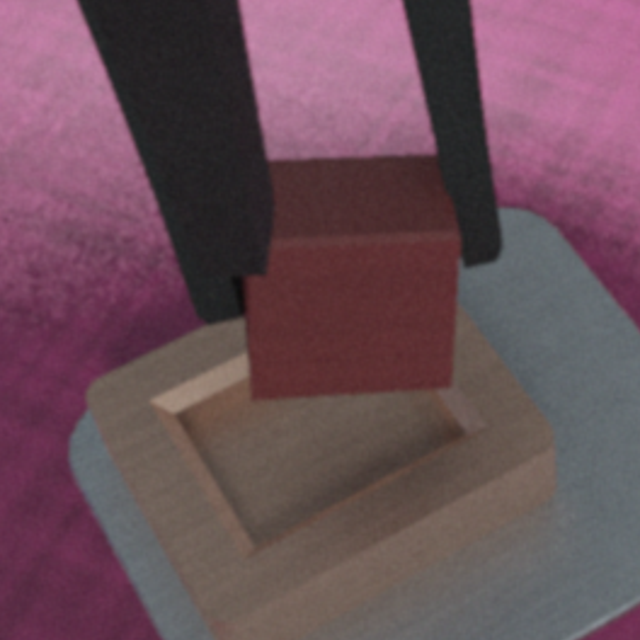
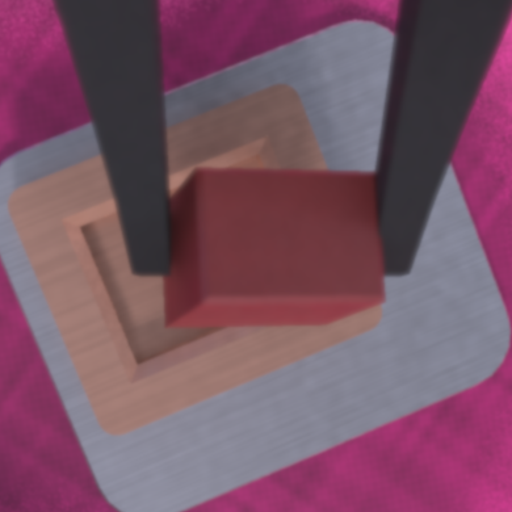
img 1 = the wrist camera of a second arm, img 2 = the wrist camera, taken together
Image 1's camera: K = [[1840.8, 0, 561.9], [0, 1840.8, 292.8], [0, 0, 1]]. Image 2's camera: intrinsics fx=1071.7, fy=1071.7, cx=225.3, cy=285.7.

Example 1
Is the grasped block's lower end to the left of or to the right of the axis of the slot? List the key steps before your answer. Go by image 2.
Leading end at [242, 269], slot at [199, 260]
Gap along the axis ≈ 12.9 mm
Pushed straight in, it lands at [232, 264]
Its miss has a component of 33.2 px to the right
Scale that way ≈ 6.57 px/mm
Offset = 33.2 / 6.57 = 5.1 mm
Answer: Right

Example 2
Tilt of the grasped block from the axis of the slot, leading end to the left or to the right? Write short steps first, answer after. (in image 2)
Leading end at [242, 269]
20 mm back along its center line: [286, 239]
If it were straight, that would be at [261, 277]
The difference has a component of 25.0 px to the right
At about 8.14 px/mm, that's 25.0 / 8.14 = 3.1 mm
Its tail end leans asin(3.1 / 20) = 9° that way, so its leading end points to the left
Answer: Left

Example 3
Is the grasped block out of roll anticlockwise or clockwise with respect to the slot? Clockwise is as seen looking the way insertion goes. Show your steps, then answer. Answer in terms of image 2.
Across its leading end, its midline runs from [239, 216] to [245, 321]
Matched to the slot, that would run from [220, 220] to [263, 317]
So it's rolled about 22° clockwise
Answer: Clockwise

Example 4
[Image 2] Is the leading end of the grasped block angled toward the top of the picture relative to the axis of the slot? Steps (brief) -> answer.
Leading end at [242, 269]
20 mm back along its center line: [286, 239]
If it were straight, that would be at [261, 277]
The difference has a component of 37.4 px toward the top of the picture
At about 8.22 px/mm, that's 37.4 / 8.22 = 4.5 mm
Its tail end leans asin(4.5 / 20) = 13° that way, so its leading end points toward the bottom of the picture
Answer: No

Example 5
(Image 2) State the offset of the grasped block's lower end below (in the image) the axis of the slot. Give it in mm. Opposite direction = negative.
0.7

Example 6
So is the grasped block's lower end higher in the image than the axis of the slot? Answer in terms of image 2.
No
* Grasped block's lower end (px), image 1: [345, 353]
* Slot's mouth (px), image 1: [317, 414]
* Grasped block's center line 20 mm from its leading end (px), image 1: [347, 216]
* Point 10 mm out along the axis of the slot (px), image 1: [306, 369]
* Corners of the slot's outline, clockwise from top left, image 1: [170, 404], [377, 301], [466, 425], [251, 539]
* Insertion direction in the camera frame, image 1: [0.03, 0.60, 0.80]
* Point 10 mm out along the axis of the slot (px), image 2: [204, 263]
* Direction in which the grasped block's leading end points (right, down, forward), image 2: [-0.25, 0.16, 0.95]
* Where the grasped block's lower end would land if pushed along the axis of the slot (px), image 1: [358, 413]

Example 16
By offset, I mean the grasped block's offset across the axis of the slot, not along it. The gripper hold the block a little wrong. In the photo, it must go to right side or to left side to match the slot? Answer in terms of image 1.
Left side

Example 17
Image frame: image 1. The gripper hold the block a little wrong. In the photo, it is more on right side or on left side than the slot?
Right side
